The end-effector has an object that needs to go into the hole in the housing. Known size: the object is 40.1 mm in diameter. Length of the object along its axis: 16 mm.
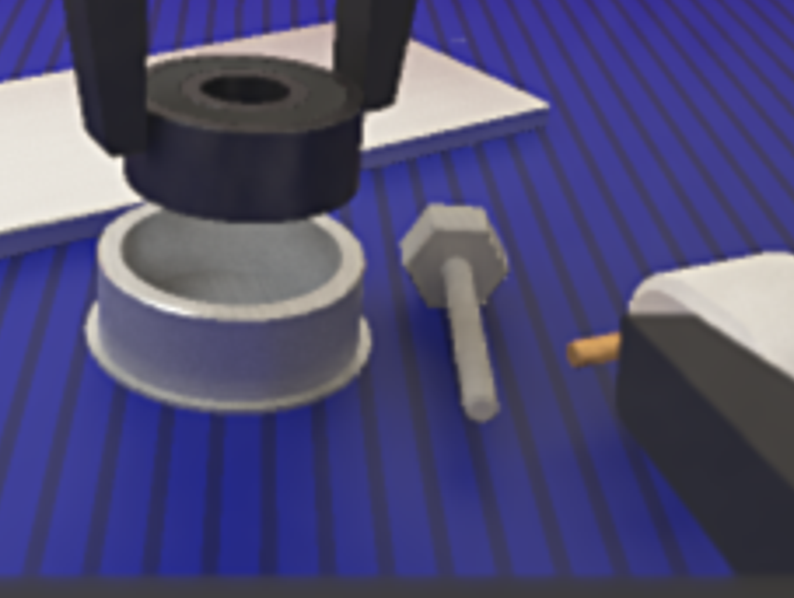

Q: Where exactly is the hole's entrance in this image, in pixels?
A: [230, 249]
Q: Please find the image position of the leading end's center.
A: [240, 175]
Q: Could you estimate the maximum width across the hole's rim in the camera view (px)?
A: 223 px
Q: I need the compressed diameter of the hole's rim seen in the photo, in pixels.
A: 104 px
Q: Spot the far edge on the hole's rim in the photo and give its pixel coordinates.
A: [232, 201]
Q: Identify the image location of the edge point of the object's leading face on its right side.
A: [359, 182]
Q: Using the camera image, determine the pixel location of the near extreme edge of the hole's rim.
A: [228, 305]
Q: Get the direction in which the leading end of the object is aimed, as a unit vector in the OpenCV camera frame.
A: [-0.03, 0.96, 0.29]
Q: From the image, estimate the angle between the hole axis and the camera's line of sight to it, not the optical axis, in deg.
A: 62 deg
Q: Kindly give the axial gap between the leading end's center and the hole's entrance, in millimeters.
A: 21.5 mm
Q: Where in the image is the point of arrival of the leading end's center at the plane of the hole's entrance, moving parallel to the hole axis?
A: [236, 287]
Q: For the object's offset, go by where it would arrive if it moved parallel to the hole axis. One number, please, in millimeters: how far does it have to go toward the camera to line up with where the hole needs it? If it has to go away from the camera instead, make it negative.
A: -14.0 mm
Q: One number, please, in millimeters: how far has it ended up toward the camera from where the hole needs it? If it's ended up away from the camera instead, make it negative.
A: +14.0 mm
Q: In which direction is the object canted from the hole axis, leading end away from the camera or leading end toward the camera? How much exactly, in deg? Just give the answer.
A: Toward, 3 deg
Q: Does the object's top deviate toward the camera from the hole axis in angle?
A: No
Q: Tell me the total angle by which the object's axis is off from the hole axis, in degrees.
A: 3 deg
